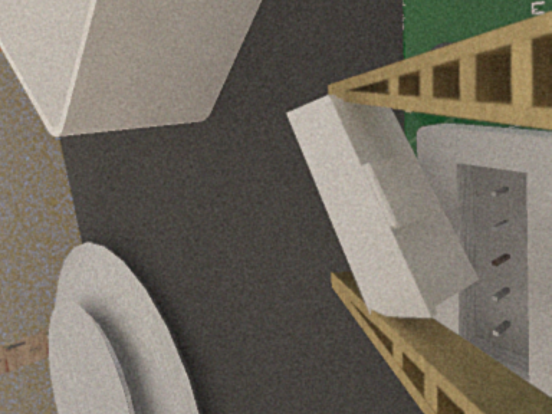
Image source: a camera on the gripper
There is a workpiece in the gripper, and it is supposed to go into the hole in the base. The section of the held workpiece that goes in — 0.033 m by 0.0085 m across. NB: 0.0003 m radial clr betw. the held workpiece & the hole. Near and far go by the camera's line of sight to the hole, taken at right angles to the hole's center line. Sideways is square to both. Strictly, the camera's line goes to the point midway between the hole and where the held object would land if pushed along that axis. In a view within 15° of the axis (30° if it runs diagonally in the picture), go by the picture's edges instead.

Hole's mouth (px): (490, 265)
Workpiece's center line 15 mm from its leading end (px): (359, 197)
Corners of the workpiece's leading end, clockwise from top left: (344, 110), (384, 94), (479, 278), (424, 280)
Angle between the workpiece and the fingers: 61°
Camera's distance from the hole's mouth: 10.3 cm
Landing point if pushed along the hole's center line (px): (414, 181)
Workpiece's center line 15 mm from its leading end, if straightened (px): (359, 197)
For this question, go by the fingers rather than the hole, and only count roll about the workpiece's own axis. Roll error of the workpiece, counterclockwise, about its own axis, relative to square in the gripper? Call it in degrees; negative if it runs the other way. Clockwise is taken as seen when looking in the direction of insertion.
25
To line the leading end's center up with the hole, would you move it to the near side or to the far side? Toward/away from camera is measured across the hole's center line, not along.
Near side
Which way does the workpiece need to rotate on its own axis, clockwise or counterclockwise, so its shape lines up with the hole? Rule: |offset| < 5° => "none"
Clockwise
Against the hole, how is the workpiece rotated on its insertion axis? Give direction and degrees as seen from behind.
Anticlockwise 25°
